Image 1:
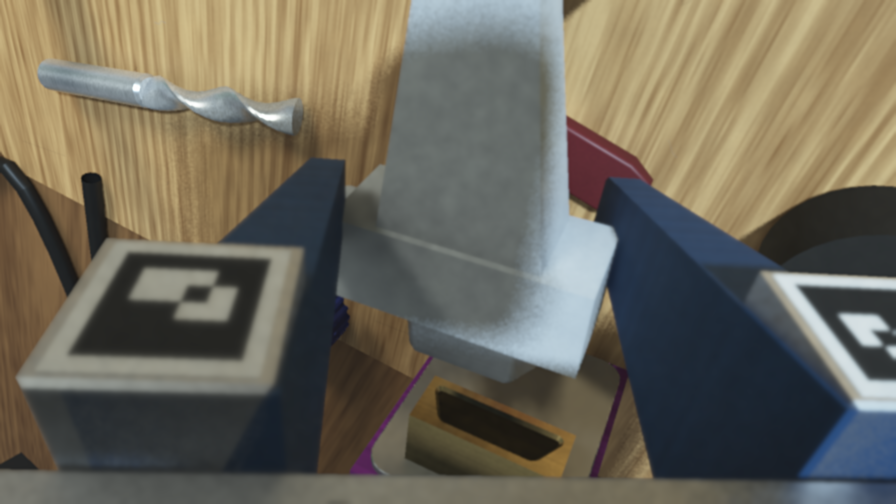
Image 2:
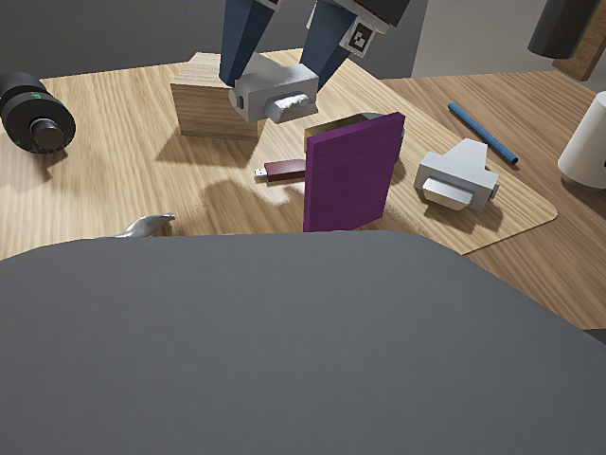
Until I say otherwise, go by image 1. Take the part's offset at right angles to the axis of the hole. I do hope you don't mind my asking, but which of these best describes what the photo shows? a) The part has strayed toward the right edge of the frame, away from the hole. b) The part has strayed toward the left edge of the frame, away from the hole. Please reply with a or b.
b
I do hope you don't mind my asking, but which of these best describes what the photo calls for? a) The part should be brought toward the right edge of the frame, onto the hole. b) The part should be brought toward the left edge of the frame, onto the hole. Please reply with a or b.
a
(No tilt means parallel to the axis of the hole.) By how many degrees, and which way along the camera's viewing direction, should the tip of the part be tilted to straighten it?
4° toward the camera
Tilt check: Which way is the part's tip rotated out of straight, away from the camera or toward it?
The tip is rotated 4° away from the camera.
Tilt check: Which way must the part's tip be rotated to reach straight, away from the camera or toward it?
The tip must be rotated 4° toward the camera.
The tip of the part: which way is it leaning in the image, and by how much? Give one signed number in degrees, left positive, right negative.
-4°
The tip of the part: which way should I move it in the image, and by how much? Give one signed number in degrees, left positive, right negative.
4°
